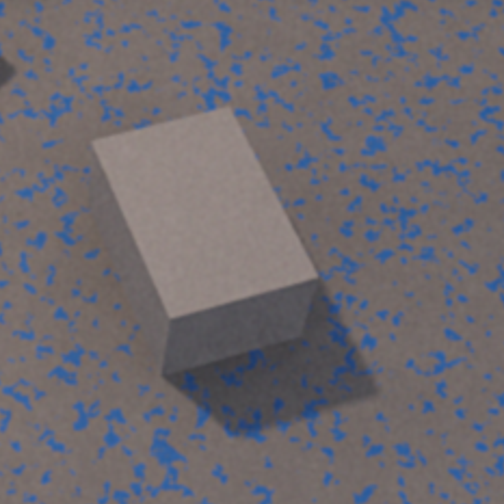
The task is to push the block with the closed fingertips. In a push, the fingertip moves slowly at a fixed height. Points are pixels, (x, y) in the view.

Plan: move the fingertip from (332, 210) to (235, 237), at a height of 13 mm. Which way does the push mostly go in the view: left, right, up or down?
left

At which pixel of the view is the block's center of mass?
(195, 238)

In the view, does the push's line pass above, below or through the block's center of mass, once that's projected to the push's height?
Through it

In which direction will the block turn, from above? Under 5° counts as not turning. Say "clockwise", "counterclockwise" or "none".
none
